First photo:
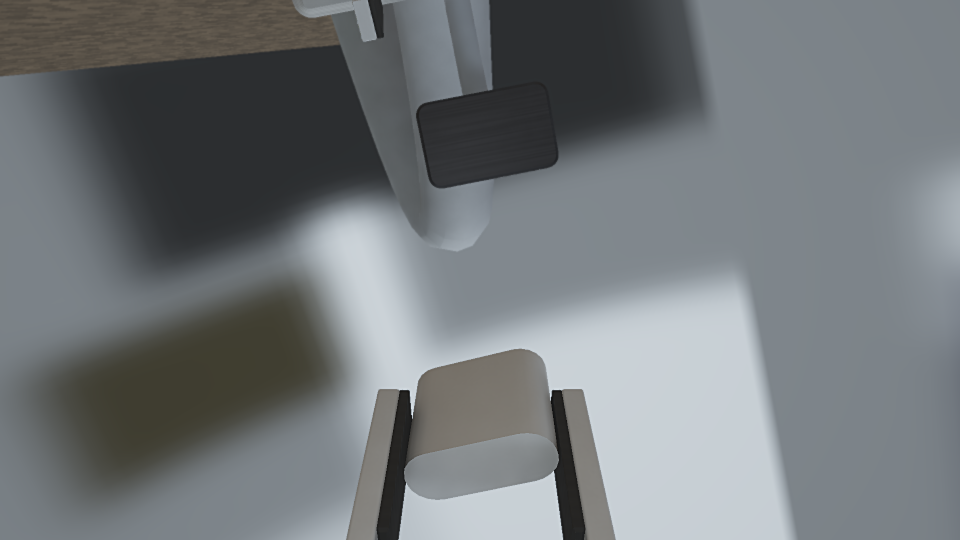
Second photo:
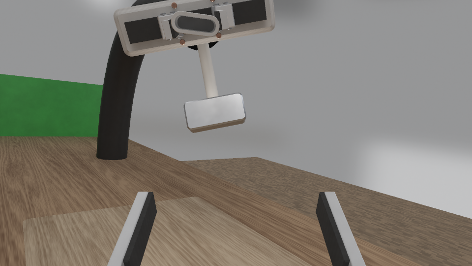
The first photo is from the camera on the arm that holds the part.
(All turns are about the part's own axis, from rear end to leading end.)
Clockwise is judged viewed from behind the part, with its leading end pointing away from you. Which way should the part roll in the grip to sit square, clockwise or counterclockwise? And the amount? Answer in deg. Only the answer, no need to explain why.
clockwise, 16.8°
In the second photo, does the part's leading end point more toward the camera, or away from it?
toward
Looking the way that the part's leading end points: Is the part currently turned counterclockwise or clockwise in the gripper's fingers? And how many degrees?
counterclockwise, 16.8°
